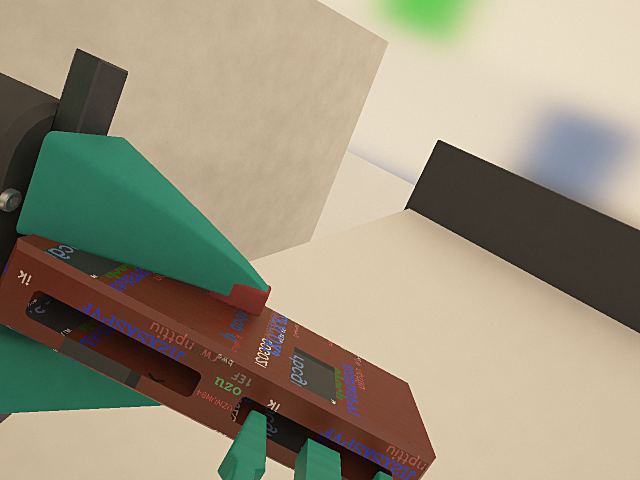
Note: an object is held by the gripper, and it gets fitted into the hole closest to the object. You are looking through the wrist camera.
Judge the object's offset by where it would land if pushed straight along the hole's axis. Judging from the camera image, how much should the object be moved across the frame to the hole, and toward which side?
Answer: 1.1 mm toward the left

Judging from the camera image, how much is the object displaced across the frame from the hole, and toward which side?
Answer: 1.1 mm toward the right

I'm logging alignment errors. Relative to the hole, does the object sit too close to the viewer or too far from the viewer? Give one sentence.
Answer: It sits too close to the viewer.

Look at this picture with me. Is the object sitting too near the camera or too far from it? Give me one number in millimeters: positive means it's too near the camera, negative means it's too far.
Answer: +1.8 mm

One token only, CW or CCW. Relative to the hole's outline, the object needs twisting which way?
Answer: CW
